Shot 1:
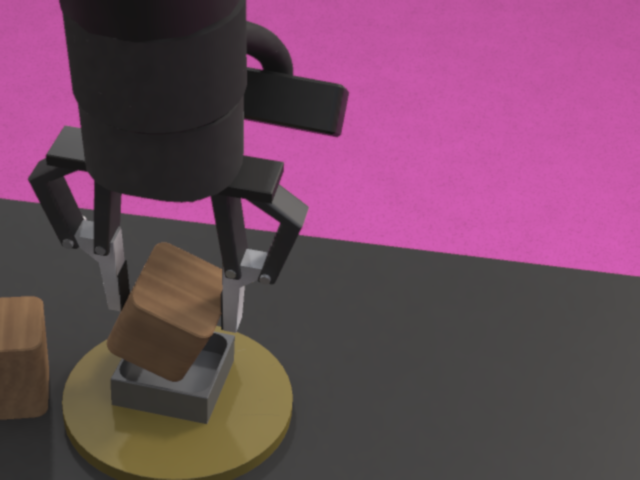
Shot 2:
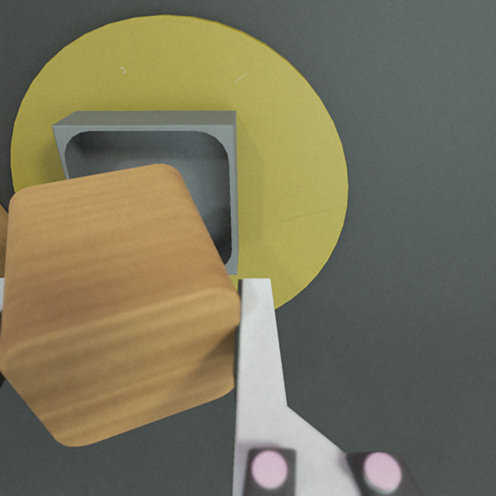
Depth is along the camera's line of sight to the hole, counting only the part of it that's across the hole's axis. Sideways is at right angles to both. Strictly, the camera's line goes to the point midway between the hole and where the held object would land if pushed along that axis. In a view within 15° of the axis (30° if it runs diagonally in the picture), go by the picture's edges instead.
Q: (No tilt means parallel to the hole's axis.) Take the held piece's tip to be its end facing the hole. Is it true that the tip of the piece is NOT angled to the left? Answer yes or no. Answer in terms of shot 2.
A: no
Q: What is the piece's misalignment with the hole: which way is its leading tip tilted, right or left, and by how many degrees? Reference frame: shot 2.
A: Left, 26 degrees
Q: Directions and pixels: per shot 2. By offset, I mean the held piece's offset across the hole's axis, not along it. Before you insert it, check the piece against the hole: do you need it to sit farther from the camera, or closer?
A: Closer
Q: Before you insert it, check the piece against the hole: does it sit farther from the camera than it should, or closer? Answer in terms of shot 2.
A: Farther
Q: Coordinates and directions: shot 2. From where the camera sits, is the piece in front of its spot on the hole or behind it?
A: behind
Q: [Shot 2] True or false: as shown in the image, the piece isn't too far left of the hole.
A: False
